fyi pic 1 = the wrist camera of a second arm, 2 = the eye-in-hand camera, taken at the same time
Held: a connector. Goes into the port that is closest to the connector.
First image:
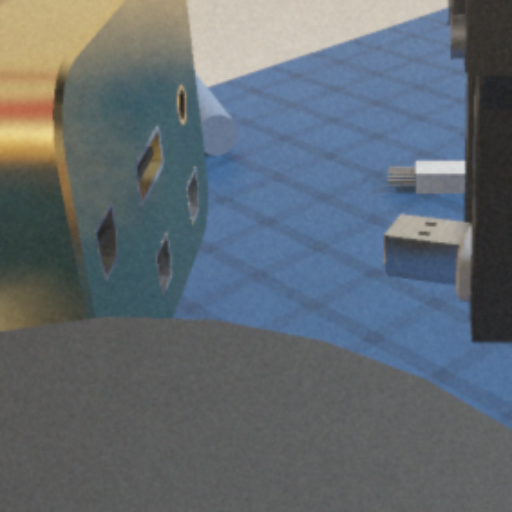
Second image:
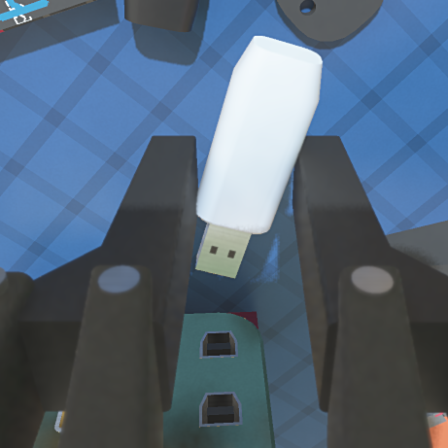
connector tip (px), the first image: [391, 246]
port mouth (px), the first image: [107, 243]
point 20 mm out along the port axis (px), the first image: [236, 242]
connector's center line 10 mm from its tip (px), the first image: [455, 254]
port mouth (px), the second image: [220, 408]
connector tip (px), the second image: [215, 262]
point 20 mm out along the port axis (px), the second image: [218, 349]
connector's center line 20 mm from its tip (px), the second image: [243, 179]
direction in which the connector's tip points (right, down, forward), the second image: [-0.28, 0.83, 0.48]
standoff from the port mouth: 43.6 mm
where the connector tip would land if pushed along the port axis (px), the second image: [220, 406]
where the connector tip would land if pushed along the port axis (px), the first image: [108, 246]
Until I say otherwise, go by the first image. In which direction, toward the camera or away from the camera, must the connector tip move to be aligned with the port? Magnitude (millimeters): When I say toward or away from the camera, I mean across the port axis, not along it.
0.3 mm toward
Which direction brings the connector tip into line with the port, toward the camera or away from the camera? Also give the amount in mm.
0.3 mm toward
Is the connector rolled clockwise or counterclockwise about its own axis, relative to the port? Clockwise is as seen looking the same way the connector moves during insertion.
clockwise
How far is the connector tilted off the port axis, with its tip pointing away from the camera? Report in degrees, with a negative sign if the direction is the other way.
15
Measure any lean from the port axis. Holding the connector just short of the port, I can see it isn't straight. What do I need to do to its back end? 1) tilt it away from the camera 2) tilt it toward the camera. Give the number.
1
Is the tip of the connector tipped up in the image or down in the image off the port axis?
up
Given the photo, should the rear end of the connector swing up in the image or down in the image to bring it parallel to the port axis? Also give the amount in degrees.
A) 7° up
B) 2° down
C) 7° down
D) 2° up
A
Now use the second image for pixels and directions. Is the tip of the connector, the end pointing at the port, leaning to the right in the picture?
No
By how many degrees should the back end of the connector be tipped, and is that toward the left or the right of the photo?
16°, toward the left.
